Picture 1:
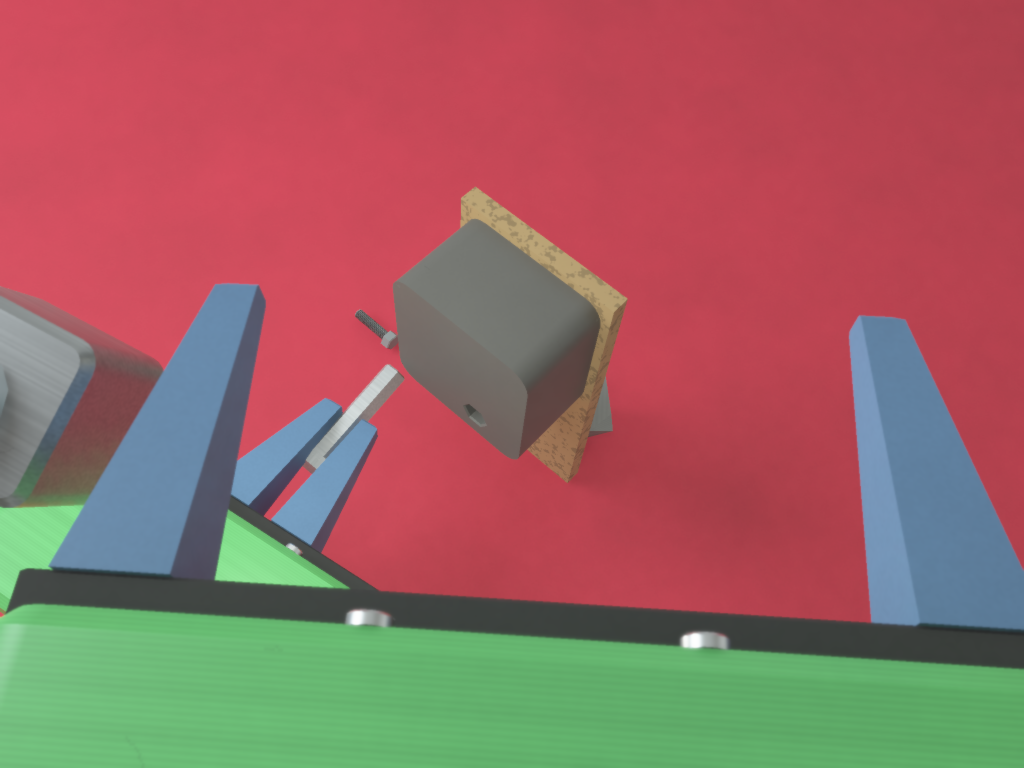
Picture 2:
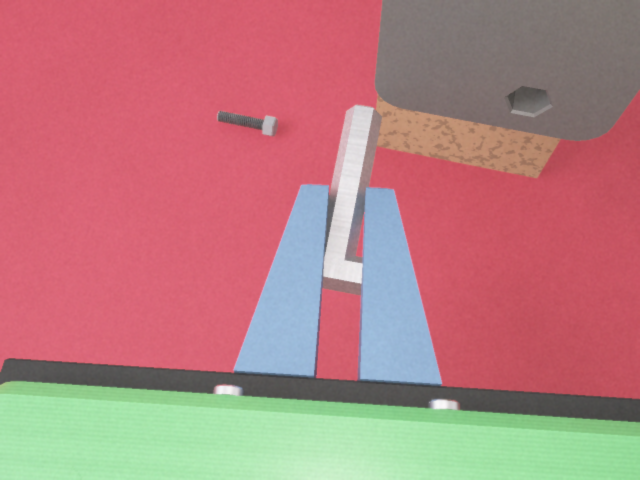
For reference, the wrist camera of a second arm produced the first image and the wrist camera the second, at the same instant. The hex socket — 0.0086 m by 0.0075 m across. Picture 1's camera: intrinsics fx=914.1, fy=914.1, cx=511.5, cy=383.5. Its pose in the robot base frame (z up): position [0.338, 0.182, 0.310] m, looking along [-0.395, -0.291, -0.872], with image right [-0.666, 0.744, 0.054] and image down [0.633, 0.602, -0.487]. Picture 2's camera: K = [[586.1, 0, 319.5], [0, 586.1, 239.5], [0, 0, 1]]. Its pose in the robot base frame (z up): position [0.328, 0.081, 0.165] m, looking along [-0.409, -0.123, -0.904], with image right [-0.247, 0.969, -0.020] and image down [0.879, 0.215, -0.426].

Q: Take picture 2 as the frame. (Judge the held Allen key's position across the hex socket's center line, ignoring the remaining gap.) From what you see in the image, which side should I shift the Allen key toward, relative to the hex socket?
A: The right
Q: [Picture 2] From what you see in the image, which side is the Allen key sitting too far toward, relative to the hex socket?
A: The left
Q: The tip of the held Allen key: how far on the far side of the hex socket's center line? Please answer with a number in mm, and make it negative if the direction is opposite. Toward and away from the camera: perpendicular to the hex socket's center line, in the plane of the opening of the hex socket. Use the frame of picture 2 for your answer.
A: 10.8
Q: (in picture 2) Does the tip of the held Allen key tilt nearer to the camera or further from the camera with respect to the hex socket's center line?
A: nearer
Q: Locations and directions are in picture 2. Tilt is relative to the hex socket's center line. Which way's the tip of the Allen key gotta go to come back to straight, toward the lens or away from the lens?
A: Away
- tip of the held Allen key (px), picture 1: (396, 371)
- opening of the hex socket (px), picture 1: (474, 415)
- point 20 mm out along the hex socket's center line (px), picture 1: (427, 460)
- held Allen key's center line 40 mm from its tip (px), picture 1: (311, 467)
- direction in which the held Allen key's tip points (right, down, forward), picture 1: [0.63, -0.75, 0.21]
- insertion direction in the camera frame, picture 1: [0.67, -0.63, 0.39]
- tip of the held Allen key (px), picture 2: (364, 111)
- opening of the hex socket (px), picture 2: (528, 102)
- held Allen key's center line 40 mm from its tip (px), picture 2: (330, 283)
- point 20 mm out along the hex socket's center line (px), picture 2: (517, 185)
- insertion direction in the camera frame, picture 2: [0.25, -0.88, 0.41]
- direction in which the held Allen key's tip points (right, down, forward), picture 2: [0.20, -0.96, 0.20]
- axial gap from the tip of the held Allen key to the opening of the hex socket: 0.9 mm
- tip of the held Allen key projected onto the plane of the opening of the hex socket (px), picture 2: (365, 108)
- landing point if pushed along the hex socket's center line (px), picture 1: (398, 369)
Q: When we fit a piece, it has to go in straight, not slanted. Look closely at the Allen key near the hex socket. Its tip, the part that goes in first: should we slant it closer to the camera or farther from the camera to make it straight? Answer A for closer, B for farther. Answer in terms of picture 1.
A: B
